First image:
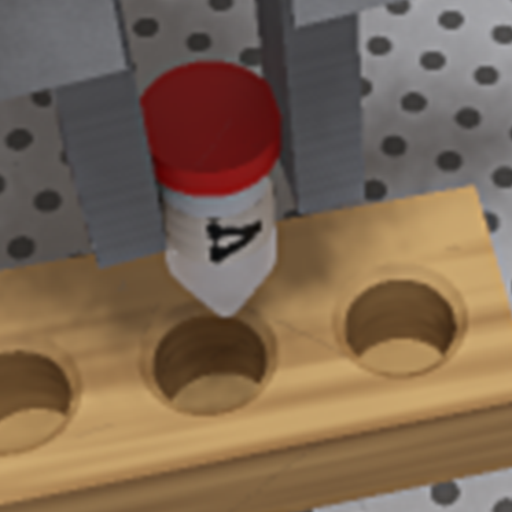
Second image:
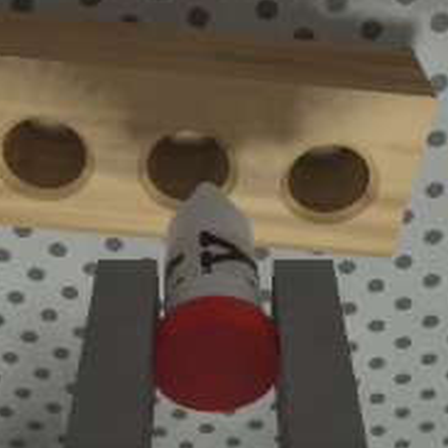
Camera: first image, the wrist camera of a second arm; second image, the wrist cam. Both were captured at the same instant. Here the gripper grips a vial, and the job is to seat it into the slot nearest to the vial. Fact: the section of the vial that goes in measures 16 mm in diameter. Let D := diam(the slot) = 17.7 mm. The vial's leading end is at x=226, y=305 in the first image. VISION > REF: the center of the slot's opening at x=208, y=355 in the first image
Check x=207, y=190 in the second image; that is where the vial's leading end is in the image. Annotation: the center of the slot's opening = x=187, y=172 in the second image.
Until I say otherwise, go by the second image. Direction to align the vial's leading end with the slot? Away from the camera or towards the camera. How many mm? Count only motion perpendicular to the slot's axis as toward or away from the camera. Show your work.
The second image: tip at x=207, y=190, slot at x=187, y=172
The first image: tip at x=226, y=305, slot at x=208, y=355
Let g be the gap along the axis, d the offset away from the second image's camera, and s the offset to the right in the second image
s ≈ 4.1 mm
In the second image it looks 3.5 mm out along the axis: 0.56 g + 0.83 d - 0.02 s = 3.5
In the first image it looks 7.1 mm out along the axis: 0.53 g - 0.85 d + 0.07 s = 7.1
Solving: g = 9.5 mm, d = -2.1 mm
Answer: 2.1 mm away
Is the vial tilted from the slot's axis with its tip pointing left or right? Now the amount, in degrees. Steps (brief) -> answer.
Tip at x=207, y=190
30 mm back along its center line: x=212, y=294
If it were straight, that would be at x=205, y=295
The difference has a component of 6.6 px right
At about 6.04 px/mm, that's 6.6 / 6.04 = 1.1 mm
Its rear end leans asin(1.1 / 30) = 2° that way, so its tip points left
Answer: 2 deg left
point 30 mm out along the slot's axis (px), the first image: x=189, y=246
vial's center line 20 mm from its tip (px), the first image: x=219, y=228
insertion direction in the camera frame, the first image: [-0.06, 0.55, 0.84]
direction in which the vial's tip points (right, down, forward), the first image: [-0.09, 0.56, 0.83]
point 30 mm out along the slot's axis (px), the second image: x=182, y=266
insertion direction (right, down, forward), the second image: [0.00, -0.52, 0.85]
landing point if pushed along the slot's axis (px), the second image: x=207, y=164
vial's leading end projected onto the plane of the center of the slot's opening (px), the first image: x=231, y=338
